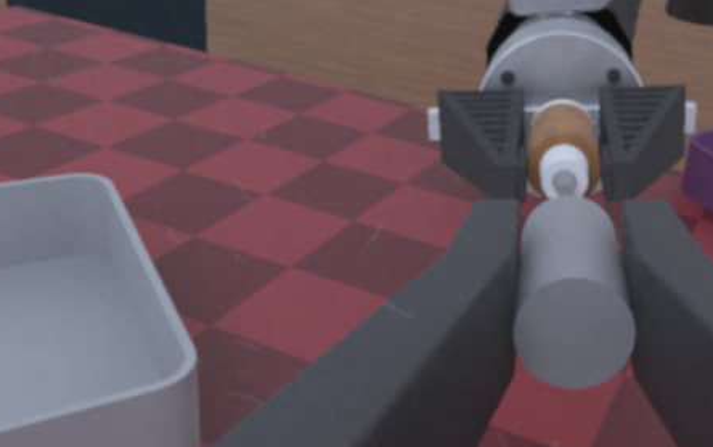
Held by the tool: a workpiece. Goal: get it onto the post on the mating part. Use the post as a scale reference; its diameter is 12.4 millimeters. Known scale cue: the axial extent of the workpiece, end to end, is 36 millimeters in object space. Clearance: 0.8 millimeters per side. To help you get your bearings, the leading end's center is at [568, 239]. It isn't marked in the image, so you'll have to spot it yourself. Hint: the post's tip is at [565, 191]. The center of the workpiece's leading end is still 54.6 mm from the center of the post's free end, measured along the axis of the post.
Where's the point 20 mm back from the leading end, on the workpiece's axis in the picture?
[571, 285]
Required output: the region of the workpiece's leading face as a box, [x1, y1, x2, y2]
[522, 195, 614, 282]
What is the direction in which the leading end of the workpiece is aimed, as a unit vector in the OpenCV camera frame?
[0.00, -0.24, 0.97]
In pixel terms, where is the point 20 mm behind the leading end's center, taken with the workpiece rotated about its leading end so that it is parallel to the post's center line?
[570, 286]
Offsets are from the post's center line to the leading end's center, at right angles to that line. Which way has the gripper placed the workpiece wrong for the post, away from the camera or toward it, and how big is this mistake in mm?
Toward the camera, 8.3 mm.
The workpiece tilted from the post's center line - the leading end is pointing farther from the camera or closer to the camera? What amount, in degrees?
0°
